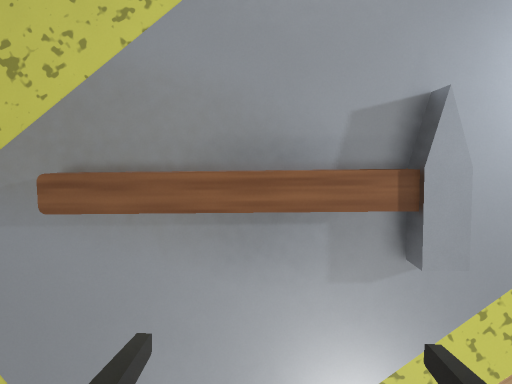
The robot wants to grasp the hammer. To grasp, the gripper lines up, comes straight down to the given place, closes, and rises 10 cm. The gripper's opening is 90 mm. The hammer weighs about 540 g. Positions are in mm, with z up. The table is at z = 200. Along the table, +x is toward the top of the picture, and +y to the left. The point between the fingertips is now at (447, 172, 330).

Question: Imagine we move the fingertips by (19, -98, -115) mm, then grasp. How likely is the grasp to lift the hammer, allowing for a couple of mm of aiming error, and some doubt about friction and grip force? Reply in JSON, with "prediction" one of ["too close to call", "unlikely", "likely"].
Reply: {"prediction": "likely"}

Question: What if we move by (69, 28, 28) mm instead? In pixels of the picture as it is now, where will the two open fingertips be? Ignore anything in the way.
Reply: (6, 127) and (366, 138)
